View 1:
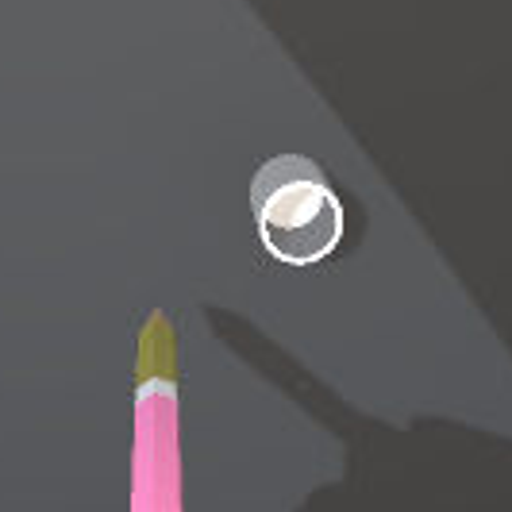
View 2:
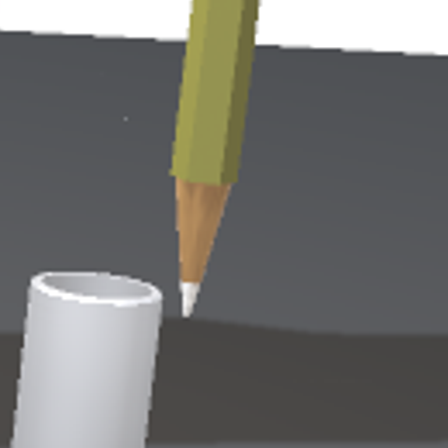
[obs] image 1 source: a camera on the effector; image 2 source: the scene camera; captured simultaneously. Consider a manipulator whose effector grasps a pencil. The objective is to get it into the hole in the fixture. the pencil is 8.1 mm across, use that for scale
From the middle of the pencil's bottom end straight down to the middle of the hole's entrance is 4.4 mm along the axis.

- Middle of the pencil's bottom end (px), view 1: (157, 310)
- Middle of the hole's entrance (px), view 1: (301, 223)
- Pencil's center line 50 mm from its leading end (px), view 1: (157, 401)
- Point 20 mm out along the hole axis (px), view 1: (312, 249)
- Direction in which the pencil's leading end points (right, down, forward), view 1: [0.00, -0.43, 0.90]
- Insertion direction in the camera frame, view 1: [0.00, -0.43, 0.90]
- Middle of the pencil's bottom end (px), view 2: (186, 315)
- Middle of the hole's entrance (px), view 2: (97, 285)
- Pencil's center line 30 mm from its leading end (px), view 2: (216, 76)
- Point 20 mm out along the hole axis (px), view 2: (114, 139)
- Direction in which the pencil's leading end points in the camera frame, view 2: [-0.09, 0.96, 0.25]
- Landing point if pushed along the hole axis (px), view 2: (182, 349)
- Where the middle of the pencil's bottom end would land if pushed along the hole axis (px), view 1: (157, 304)
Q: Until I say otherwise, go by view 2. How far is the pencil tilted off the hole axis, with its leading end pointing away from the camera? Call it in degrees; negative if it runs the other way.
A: 0.0
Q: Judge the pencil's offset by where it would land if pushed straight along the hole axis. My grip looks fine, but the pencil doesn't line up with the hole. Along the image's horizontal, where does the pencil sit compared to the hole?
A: To the right of it.
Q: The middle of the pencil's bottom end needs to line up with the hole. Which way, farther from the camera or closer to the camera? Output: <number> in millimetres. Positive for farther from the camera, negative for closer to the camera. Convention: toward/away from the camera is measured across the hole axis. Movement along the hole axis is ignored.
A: 32.9
